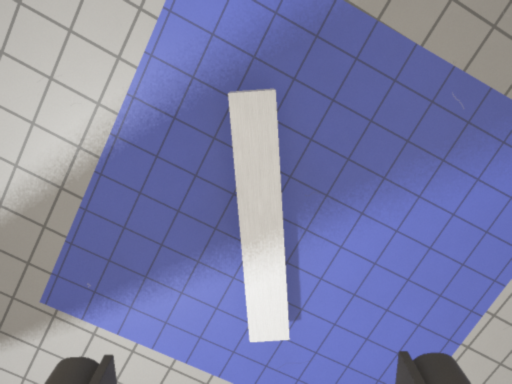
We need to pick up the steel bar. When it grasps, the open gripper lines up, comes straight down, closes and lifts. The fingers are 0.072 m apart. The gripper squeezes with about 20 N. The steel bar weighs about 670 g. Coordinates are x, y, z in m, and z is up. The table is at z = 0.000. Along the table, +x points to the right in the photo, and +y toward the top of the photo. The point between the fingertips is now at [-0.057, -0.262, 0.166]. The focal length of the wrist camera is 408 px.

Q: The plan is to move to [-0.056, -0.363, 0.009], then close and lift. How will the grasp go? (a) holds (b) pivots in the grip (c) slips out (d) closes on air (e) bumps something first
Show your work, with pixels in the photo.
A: Open fingertips: [203, 332] and [307, 331]
Their height above the table: 0.009 m
Way in: clear.
The fingers overlap it by 0.011 m from their tips.
Width at the pads: 0.025 m
Once gripped, the pads press on it head-on.
Weight: about 670 g
Center of mass: [261, 222], 0.080 m horizontally from the middle of where it's gripped
That's more twist than the pads can resist.
Answer: b
